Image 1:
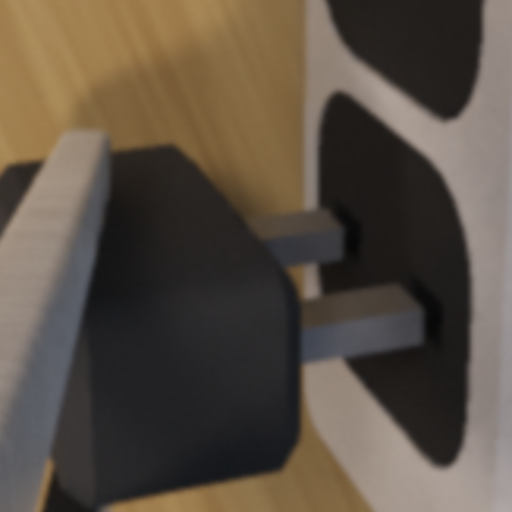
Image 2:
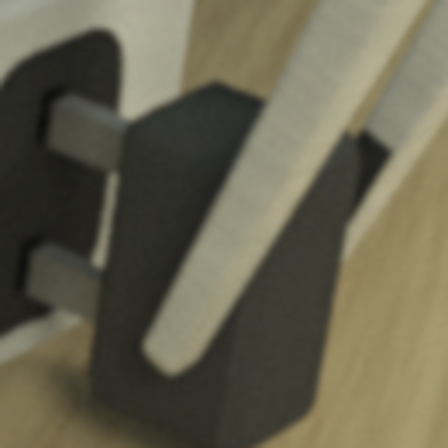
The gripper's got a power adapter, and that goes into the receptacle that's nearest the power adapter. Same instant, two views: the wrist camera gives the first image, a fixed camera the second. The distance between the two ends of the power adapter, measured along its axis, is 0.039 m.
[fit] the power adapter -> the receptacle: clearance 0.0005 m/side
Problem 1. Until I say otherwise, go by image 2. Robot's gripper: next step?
It's lined up and straight, so slide it straight in.

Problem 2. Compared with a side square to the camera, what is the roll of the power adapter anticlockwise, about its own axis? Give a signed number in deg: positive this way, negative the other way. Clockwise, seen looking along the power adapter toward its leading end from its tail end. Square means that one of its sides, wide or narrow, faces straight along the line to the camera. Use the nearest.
29
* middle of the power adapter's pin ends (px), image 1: (373, 270)
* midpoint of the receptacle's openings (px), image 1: (384, 270)
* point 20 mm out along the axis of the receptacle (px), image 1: (213, 297)
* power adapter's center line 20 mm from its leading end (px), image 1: (201, 297)
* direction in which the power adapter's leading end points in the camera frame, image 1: [0.94, -0.10, 0.32]
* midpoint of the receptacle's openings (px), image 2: (39, 189)
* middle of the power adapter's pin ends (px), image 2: (46, 194)
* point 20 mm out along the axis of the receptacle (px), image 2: (165, 243)
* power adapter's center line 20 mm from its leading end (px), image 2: (172, 248)
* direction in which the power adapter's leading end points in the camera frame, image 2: [-0.73, -0.31, 0.62]
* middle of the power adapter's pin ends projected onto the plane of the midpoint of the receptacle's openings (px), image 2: (38, 190)
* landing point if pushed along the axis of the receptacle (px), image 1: (383, 268)

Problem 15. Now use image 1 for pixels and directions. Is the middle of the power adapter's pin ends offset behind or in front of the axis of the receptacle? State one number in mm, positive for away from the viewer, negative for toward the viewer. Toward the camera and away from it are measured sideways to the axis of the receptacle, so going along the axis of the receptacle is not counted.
0.1

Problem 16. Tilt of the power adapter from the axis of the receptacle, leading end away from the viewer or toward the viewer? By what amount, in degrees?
0°
